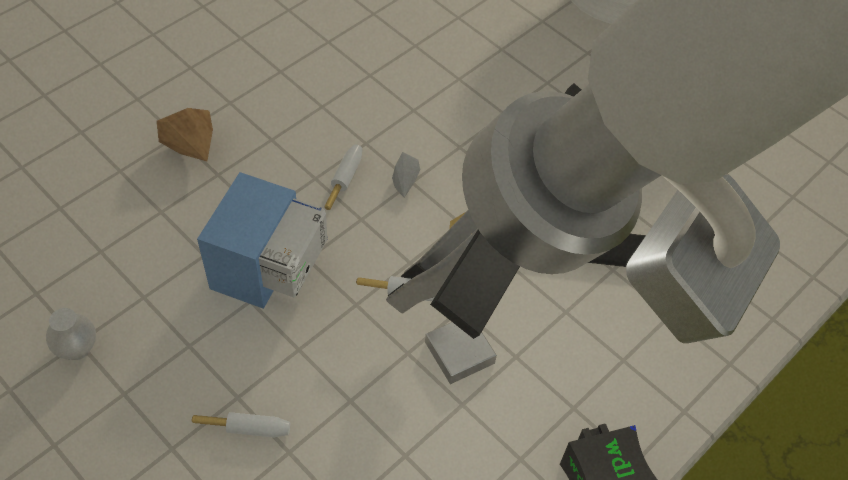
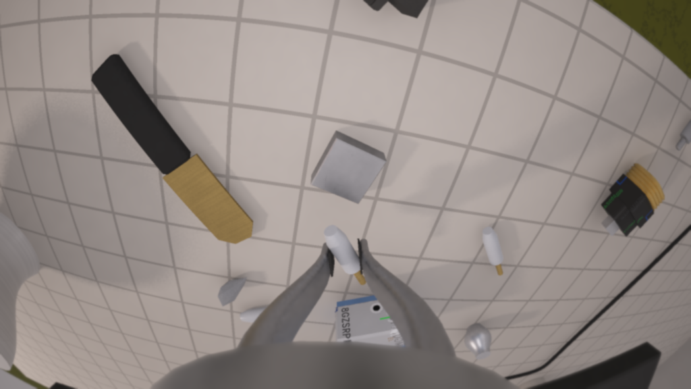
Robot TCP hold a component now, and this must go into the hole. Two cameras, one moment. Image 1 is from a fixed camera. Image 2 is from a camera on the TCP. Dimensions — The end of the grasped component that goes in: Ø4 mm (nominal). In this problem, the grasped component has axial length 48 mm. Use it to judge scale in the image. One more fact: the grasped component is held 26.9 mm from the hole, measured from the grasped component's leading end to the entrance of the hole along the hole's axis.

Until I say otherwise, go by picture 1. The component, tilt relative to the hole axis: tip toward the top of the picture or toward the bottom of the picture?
Down

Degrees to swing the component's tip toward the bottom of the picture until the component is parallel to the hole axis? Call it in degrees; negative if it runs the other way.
-11

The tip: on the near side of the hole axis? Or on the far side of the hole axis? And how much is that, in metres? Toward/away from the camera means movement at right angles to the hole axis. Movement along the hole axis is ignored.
Far side, 0.0013 m

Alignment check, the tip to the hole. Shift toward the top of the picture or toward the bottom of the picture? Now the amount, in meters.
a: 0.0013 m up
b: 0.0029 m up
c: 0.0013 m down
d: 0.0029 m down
d

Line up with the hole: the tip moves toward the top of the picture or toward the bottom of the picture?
Down
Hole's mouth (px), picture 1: (307, 269)
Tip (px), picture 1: (356, 280)
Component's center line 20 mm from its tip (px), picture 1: (393, 286)
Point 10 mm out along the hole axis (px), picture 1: (324, 275)
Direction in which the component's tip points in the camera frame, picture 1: [-0.97, -0.13, 0.21]
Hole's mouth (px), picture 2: (376, 308)
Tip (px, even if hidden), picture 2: (363, 282)
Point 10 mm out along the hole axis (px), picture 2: (373, 298)
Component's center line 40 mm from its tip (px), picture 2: (337, 241)
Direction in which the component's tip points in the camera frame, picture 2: [0.35, 0.68, 0.65]
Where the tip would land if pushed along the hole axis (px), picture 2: (371, 309)
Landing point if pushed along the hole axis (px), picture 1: (310, 264)

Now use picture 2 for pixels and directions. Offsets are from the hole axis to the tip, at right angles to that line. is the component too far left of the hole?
yes

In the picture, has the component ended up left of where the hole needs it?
Yes
